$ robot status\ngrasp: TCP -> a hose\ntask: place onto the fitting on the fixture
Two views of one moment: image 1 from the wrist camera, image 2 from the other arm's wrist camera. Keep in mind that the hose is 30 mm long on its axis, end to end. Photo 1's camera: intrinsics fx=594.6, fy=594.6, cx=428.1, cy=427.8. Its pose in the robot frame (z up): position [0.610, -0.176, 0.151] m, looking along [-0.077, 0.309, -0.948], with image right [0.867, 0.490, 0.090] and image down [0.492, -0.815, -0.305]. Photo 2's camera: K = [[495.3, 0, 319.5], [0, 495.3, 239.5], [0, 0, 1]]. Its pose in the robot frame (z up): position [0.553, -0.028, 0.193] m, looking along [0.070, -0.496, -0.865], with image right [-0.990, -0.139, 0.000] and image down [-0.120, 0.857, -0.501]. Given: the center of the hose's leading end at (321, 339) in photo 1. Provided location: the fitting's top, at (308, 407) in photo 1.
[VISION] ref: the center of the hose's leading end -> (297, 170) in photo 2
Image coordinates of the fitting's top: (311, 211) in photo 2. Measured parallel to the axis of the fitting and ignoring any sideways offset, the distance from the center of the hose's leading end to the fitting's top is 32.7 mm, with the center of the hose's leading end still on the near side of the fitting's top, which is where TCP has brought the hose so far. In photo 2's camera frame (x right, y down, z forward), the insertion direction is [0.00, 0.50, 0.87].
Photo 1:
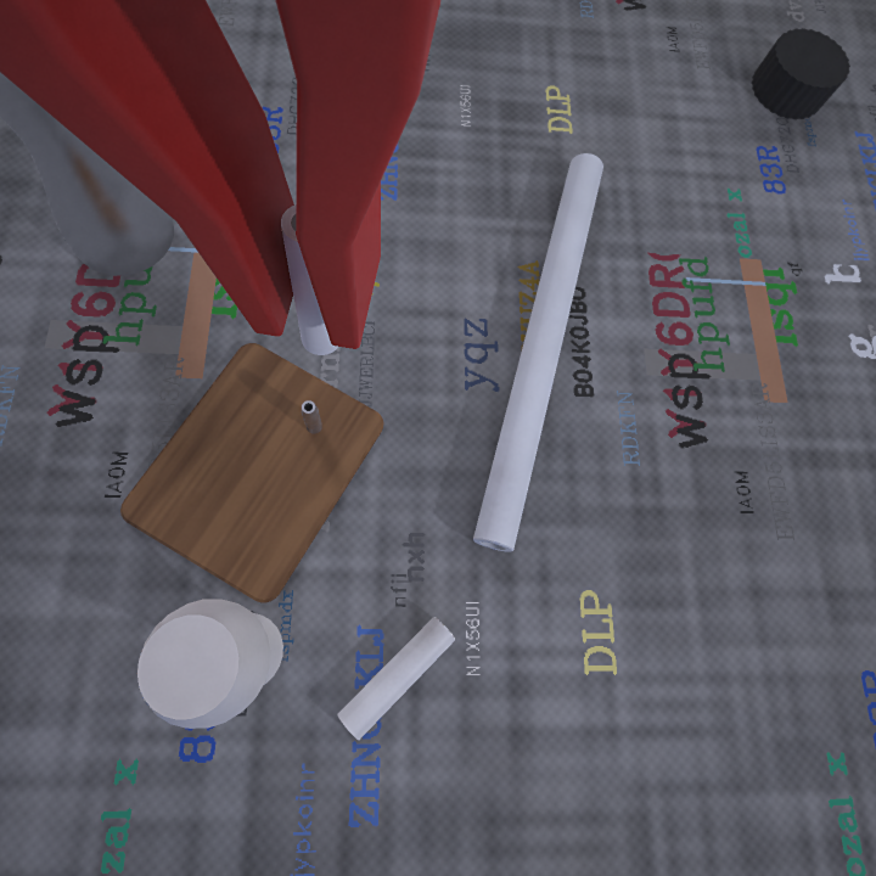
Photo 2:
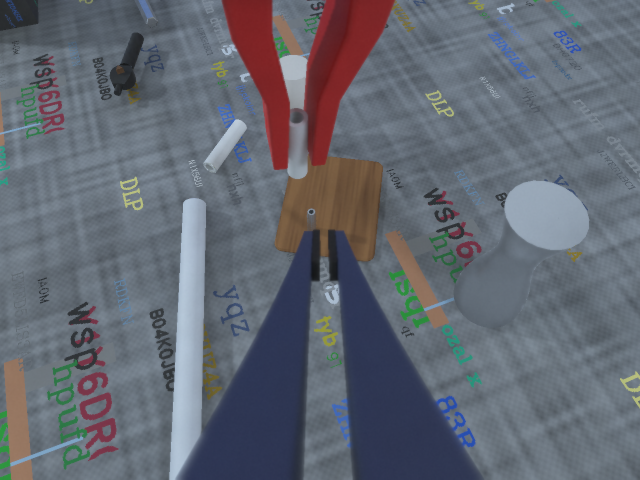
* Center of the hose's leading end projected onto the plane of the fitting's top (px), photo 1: (332, 400)
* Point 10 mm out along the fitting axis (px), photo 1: (303, 391)
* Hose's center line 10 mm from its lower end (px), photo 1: (317, 307)
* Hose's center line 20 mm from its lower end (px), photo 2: (296, 137)

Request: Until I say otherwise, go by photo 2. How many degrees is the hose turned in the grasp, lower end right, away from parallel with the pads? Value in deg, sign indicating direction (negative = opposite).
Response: 4

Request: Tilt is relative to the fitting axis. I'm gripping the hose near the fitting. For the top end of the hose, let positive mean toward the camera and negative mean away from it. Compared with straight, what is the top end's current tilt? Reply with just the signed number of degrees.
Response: 6

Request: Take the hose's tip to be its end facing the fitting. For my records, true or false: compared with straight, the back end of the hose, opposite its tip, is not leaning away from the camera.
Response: True
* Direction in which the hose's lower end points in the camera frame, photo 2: [-0.03, 0.41, 0.91]

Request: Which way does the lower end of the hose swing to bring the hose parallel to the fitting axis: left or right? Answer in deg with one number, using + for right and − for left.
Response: 1

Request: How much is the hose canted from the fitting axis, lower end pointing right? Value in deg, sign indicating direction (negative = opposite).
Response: -1
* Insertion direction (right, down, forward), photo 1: [-0.09, 0.31, 0.95]

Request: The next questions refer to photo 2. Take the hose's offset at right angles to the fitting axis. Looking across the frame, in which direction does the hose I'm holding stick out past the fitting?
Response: To the left.

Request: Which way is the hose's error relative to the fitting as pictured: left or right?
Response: Left
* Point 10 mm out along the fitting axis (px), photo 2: (311, 198)
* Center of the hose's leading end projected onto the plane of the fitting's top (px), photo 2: (300, 219)

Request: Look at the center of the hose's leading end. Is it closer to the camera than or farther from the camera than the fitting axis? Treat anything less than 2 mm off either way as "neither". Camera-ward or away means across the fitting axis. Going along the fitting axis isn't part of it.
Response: Closer

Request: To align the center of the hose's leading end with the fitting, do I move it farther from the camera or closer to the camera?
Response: Farther
